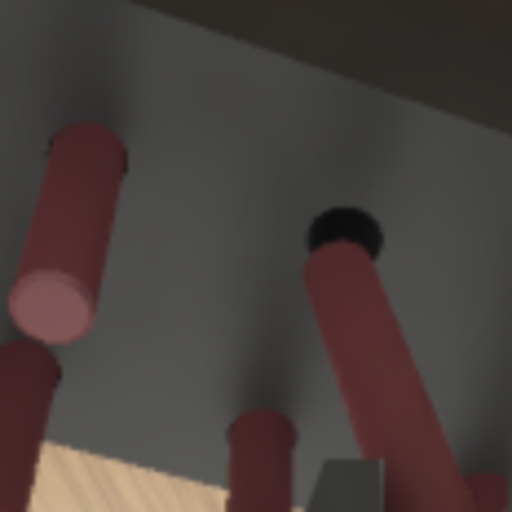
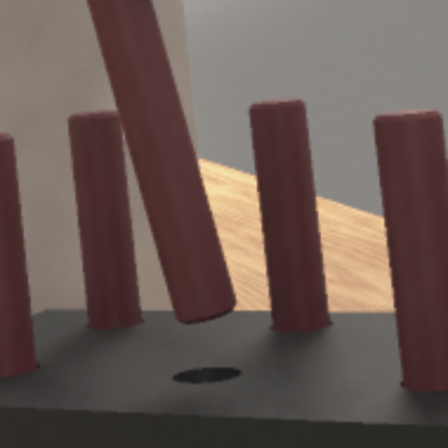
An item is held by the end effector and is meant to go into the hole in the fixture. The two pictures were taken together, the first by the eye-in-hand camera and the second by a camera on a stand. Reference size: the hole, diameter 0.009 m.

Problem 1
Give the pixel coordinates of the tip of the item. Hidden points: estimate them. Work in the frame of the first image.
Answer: x=337, y=271
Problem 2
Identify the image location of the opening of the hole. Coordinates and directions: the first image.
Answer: x=344, y=240
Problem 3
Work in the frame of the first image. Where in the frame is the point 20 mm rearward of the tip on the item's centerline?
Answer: x=372, y=364
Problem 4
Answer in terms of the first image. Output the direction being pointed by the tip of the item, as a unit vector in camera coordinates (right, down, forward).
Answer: [-0.23, -0.57, 0.79]
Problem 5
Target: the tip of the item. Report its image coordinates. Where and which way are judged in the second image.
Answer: x=207, y=315
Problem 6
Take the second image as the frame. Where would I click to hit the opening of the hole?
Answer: x=207, y=375
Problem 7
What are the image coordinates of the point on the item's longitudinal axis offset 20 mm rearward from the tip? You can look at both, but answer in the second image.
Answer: x=164, y=162
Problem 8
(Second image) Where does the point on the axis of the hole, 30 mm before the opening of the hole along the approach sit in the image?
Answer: x=181, y=137
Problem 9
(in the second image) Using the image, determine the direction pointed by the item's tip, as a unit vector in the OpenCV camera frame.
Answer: [0.27, 0.96, -0.08]
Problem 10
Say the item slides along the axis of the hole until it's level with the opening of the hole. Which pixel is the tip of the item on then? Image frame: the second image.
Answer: x=214, y=375
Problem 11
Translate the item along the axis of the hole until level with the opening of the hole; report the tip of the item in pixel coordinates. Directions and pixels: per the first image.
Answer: x=336, y=237
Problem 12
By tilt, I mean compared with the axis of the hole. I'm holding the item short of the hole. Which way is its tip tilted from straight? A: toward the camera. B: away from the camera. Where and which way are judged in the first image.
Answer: B
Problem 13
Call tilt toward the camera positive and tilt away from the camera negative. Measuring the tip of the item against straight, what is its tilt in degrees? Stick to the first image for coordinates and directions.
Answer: -1.7°
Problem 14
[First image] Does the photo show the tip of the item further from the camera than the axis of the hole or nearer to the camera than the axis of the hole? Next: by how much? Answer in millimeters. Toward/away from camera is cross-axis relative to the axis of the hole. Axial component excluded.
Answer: 0.4 mm nearer
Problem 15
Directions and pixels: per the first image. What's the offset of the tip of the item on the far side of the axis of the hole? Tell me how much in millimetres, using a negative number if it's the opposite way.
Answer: -0.4
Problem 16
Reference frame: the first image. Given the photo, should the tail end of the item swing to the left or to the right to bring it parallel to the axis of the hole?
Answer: left
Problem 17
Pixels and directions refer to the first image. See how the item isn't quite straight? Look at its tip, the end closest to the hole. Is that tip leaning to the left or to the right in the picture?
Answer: Left
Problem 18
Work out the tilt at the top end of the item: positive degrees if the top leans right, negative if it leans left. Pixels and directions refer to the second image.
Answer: -9.7°
